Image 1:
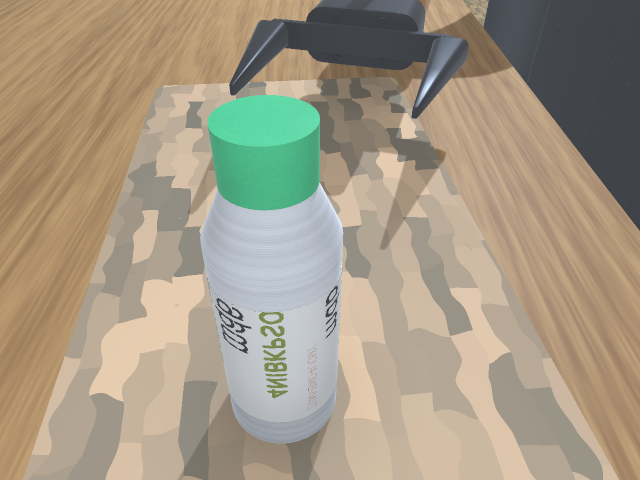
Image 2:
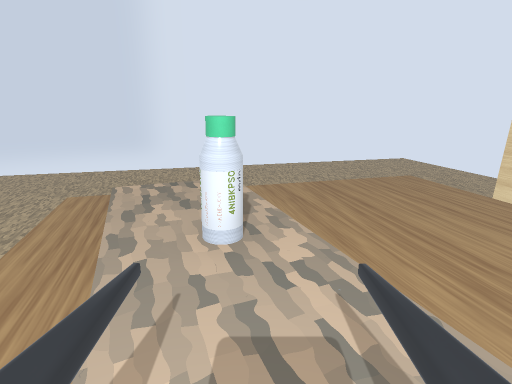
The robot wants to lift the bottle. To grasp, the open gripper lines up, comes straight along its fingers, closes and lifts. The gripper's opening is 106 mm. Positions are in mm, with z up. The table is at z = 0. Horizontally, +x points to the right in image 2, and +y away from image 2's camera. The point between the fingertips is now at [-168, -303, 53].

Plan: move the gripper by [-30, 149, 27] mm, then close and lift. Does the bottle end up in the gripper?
Yes

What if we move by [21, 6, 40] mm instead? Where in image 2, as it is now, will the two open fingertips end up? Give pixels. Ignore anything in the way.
[182, 186] and [407, 187]

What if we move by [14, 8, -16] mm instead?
[175, 288] and [376, 288]
